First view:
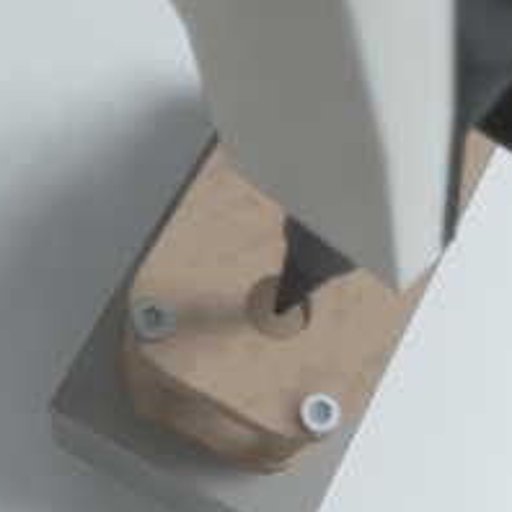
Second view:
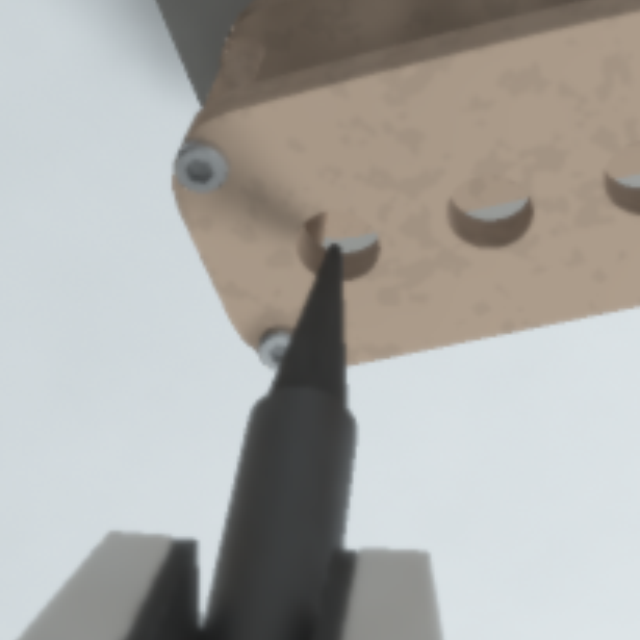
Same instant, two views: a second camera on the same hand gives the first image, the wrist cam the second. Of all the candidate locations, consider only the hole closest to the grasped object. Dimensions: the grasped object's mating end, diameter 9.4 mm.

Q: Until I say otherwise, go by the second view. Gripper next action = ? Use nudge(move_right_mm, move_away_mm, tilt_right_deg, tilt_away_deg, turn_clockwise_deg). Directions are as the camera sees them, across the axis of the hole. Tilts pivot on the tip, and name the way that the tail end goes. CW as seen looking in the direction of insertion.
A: nudge(0.3, -0.5, 0, 0, 0)
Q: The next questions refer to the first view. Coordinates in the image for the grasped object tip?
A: x=279, y=310
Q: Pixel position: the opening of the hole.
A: x=278, y=307
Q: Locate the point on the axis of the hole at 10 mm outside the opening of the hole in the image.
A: x=291, y=287
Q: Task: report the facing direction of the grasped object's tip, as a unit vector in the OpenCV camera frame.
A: [-0.31, 0.23, 0.92]
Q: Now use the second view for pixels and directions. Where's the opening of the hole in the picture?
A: x=337, y=246
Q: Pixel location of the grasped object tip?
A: x=334, y=250
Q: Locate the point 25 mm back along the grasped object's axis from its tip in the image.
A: x=311, y=378
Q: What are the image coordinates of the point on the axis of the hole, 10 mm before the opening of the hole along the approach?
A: x=329, y=293
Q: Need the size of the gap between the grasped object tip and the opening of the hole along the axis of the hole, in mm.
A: 0.2 mm
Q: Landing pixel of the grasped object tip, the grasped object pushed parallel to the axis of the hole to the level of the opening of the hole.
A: x=335, y=249
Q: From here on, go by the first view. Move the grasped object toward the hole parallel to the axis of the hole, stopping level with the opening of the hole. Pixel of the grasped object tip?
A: x=278, y=310
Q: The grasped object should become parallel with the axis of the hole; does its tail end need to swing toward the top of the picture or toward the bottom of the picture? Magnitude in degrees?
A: 0°
